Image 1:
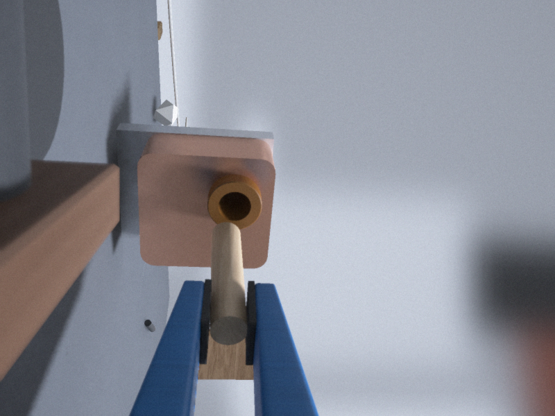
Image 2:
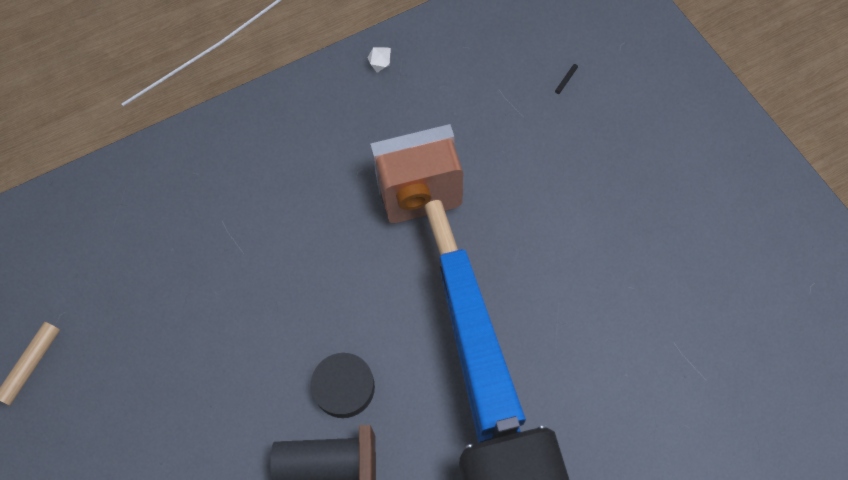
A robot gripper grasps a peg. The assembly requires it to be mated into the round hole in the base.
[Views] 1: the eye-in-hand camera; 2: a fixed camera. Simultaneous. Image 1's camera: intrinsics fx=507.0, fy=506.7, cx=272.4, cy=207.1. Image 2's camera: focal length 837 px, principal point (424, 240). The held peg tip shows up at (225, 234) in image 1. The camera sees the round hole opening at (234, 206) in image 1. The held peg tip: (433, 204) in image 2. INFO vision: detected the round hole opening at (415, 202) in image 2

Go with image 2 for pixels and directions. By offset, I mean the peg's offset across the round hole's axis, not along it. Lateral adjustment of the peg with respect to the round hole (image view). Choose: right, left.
Left
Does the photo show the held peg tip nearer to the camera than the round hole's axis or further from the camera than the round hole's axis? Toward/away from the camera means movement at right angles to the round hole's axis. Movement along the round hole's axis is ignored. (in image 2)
further
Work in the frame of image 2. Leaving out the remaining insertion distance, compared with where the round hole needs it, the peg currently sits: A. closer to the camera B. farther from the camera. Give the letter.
B
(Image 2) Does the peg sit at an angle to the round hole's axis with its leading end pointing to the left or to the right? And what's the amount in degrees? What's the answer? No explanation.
1.6 deg left
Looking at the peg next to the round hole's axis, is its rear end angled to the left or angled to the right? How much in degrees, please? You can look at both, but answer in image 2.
1.6 deg right
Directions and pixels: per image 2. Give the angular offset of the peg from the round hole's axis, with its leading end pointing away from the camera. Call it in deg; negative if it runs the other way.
1.3
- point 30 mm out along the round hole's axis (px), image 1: (235, 245)
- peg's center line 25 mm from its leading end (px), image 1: (227, 270)
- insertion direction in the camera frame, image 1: [-0.07, -0.45, 0.89]
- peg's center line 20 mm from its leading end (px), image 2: (442, 231)
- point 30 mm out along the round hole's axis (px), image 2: (427, 242)
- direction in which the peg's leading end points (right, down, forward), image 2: [-0.28, -0.86, 0.42]
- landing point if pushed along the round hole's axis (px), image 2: (431, 199)
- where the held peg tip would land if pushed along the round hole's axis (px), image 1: (225, 230)
